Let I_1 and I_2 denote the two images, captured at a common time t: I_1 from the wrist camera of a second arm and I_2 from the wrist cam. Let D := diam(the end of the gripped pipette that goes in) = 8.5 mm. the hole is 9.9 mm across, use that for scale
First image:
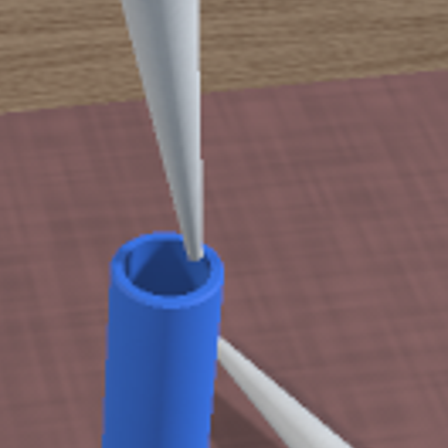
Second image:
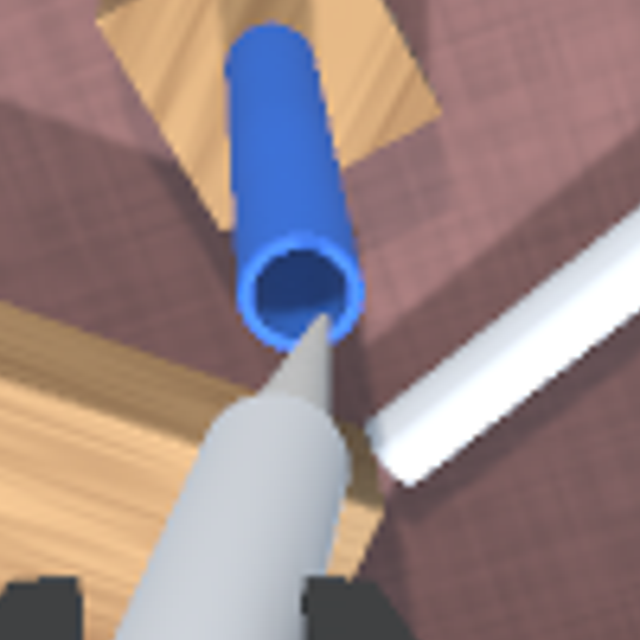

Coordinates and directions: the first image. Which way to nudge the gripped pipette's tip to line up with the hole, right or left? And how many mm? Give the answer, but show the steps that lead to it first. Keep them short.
Tip at (195,255), hole at (167,267)
Gap along the axis ≈ 0.3 mm
Pushed straight in, it lands at (195,257)
Its miss has a component of 26.9 px right
Scale that way ≈ 8.92 px/mm
Offset = 26.9 / 8.92 = 3.0 mm
=> left, 3.0 mm
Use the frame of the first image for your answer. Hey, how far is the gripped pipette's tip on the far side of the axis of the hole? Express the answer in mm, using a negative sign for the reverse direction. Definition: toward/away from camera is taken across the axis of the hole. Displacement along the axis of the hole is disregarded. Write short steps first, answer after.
The first image: tip at (195,255), hole at (167,267)
The second image: tip at (322,322), hole at (300,294)
Let g be the gap along the axis, d the offset away from the first image's camera, and s the offset to the right in the first image
s ≈ 3.0 mm
In the first image it looks 1.6 mm out along the axis: 0.75 g + 0.66 d - 0.01 s = 1.6
In the second image it looks 1.8 mm across the axis (right is positive): 1.0 d - 0.06 s = 1.8
Solving: g = 0.4 mm, d = 2.0 mm
=> +2.0
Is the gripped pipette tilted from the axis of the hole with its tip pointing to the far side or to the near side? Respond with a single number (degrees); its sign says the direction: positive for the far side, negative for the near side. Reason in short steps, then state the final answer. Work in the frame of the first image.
If it were straight, the gripped pipette would be seen about 49° from end-on
It's seen about 42° from end-on
Its tail end leans 49 - 42 = 7° to the near side, so its tip points to the far side
=> +7
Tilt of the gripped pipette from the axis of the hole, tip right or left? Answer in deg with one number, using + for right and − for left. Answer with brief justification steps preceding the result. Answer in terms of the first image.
Tip at (195,255)
30 mm back along its center line: (168,61)
If it were straight, that would be at (212,36)
The difference has a component of 42.3 px left
At about 9.73 px/mm, that's 42.3 / 9.73 = 4.3 mm
Its tail end leans asin(4.3 / 30) = 8° that way, so its tip points right
=> +8
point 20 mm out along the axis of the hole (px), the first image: (177,125)
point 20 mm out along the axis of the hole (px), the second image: (311,375)
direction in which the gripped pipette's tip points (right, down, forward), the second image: [0.15, -0.22, 0.96]
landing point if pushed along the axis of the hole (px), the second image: (322,321)
